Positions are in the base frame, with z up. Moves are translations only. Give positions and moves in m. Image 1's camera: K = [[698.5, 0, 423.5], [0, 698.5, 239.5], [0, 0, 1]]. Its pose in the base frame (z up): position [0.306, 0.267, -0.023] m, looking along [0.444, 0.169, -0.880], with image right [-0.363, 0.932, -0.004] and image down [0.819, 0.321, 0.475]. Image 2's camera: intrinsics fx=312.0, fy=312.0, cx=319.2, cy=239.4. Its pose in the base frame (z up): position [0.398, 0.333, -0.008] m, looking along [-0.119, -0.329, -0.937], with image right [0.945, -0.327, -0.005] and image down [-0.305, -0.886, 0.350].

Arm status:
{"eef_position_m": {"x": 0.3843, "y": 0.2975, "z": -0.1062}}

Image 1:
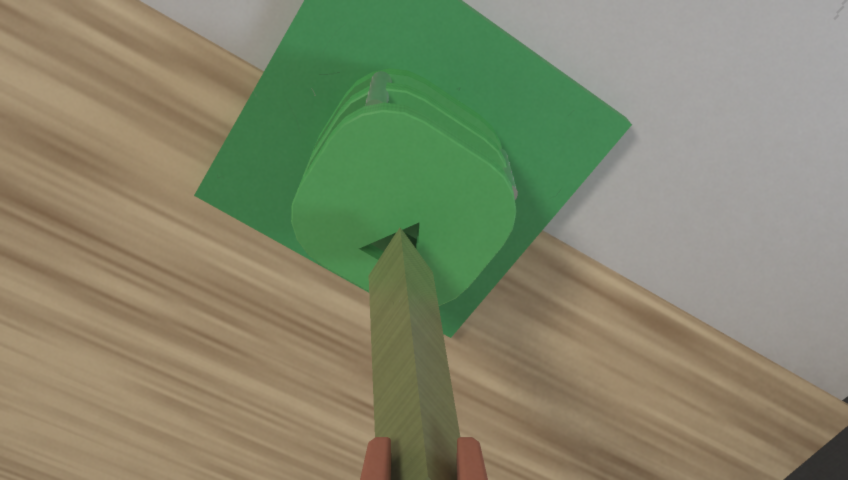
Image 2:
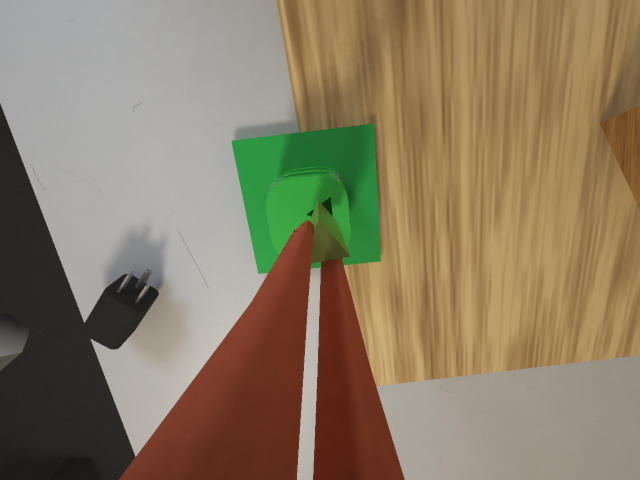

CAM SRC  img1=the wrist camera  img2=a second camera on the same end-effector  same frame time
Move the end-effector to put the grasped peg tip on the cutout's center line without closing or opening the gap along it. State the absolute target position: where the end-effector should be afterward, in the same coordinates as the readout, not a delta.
{"x": 0.3857, "y": 0.2972, "z": -0.1062}
